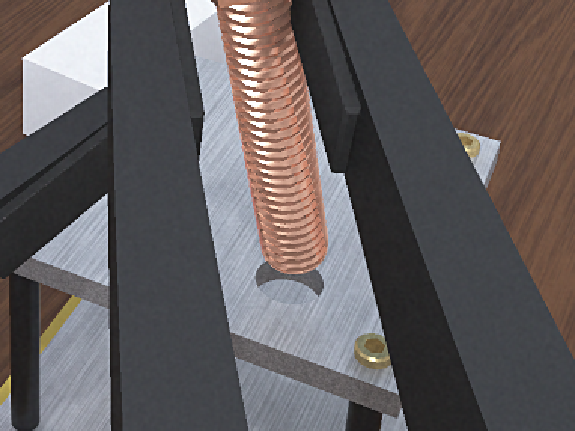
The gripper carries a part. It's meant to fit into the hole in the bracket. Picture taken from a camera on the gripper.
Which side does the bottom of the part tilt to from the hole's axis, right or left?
right

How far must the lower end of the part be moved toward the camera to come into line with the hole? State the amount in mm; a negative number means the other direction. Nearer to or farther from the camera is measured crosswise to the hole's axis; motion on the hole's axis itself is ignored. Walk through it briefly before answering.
Bottom at [295, 247], hole at [289, 280]
Gap along the axis ≈ 9.0 mm
Pushed straight in, it lands at [290, 294]
Its miss has a component of 14.2 px toward the camera
Scale that way ≈ 4.51 px/mm
Offset = 14.2 / 4.51 = 3.1 mm
Answer: -3.1

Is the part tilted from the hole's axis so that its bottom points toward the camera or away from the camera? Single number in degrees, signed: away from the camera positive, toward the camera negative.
18

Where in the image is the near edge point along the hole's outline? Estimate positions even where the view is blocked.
[286, 303]
